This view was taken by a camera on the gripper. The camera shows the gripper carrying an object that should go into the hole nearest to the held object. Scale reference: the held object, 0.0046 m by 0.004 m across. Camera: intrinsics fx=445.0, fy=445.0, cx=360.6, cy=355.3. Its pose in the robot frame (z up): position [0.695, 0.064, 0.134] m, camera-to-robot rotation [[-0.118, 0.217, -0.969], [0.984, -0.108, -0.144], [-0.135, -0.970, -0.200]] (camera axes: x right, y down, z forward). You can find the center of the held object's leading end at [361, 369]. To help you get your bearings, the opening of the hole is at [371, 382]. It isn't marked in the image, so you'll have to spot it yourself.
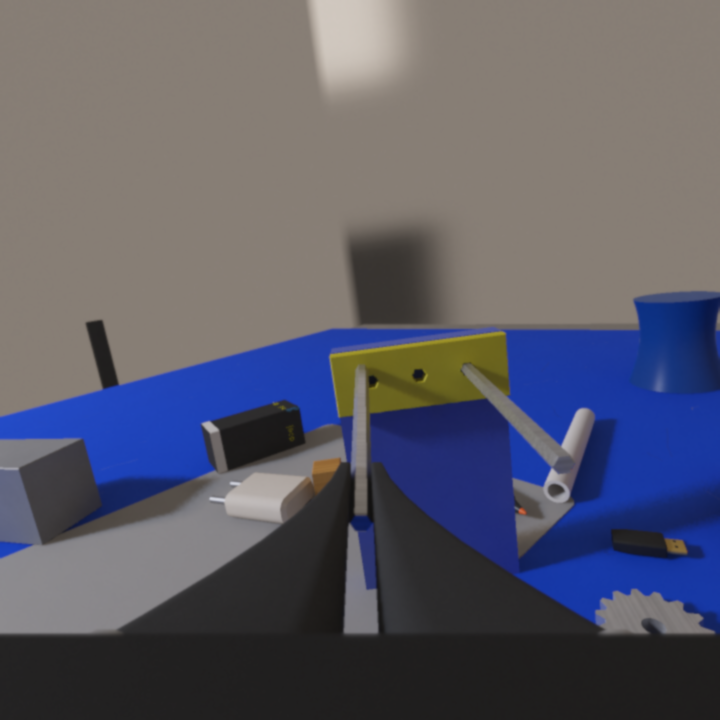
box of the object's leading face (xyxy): [356, 364, 367, 374]
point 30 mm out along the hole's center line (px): [373, 407]
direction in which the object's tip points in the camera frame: [0.00, -0.31, 0.95]
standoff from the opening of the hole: 0.0003 m
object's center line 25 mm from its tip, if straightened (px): [362, 388]
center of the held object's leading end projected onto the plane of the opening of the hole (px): [361, 369]
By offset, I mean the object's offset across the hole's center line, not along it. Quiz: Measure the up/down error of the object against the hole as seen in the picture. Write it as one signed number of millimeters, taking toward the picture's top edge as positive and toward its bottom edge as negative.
+4.8 mm
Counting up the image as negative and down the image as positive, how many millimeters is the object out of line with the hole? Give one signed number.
-4.8 mm
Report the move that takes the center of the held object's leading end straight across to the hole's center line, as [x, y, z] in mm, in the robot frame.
[-0.3, 2.7, -5.2]
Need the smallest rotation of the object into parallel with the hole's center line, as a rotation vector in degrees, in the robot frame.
[1, -6, 1]
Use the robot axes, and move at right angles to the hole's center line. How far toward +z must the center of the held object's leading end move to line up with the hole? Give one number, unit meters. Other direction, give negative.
-0.0052
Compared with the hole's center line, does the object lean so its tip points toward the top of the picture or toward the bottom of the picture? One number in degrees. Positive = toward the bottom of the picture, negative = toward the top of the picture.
-6
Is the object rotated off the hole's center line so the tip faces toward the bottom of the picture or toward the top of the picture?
up
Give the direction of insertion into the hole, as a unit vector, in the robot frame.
[-0.99, -0.12, 0.00]
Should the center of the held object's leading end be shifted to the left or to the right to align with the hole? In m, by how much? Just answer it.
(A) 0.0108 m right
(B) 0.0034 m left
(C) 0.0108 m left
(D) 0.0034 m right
D
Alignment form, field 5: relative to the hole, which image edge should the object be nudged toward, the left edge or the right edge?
Right edge
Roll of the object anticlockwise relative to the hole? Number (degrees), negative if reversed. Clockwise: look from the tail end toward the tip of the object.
-8
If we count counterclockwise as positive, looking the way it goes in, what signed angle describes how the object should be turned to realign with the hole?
8°
